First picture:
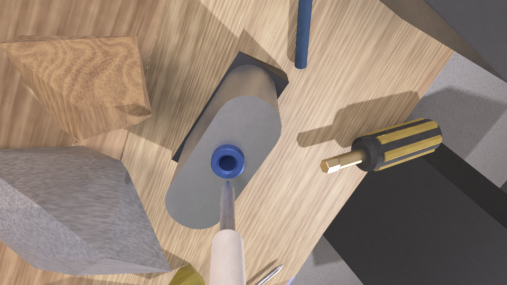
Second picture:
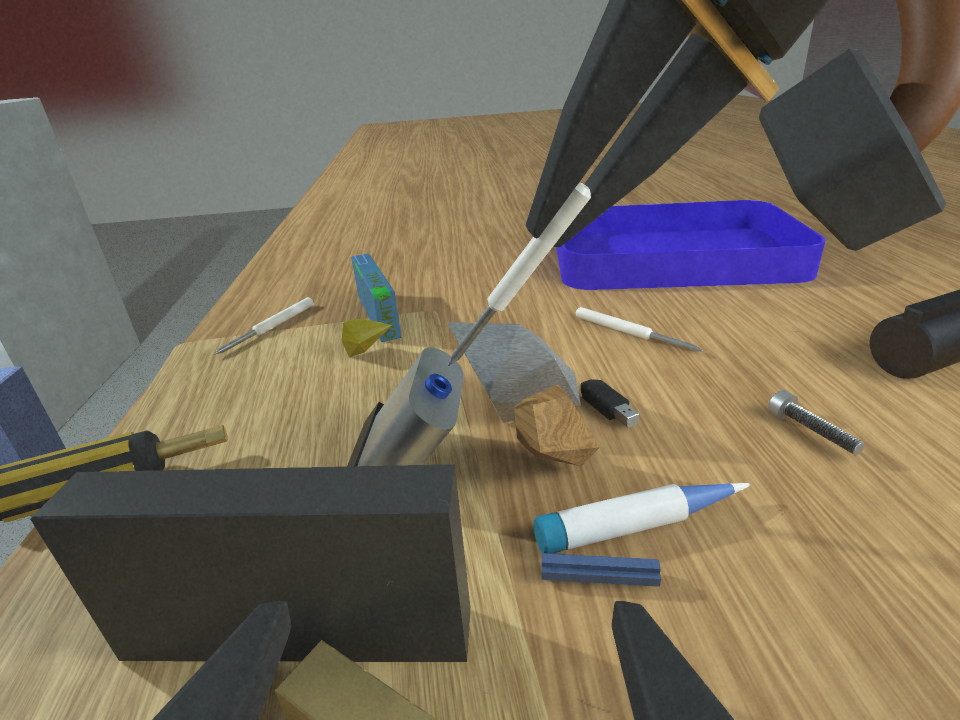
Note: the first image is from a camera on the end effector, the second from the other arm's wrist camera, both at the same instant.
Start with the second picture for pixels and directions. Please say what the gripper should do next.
Swing the held workpiece's tail end 5° farther from the camera, pivoting on its tip. Shift the held workpiece 2.0 mm right and 1.2 mm closer to the camera. Then push it straight in.
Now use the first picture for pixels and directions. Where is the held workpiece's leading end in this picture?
[227, 181]
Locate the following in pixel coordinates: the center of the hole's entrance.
[227, 164]
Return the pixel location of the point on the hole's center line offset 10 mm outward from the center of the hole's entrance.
[225, 176]
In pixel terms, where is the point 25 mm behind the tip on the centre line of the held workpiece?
[227, 215]
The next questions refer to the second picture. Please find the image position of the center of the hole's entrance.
[441, 382]
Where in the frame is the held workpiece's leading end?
[448, 365]
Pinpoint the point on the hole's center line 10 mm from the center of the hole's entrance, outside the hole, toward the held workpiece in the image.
[452, 368]
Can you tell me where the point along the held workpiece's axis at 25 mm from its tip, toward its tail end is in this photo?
[477, 328]
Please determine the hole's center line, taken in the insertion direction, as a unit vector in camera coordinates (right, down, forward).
[-0.56, 0.71, 0.44]
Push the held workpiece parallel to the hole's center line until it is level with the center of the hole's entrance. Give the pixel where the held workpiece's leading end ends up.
[438, 379]
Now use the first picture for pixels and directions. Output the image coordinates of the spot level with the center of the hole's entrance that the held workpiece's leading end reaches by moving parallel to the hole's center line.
[228, 169]
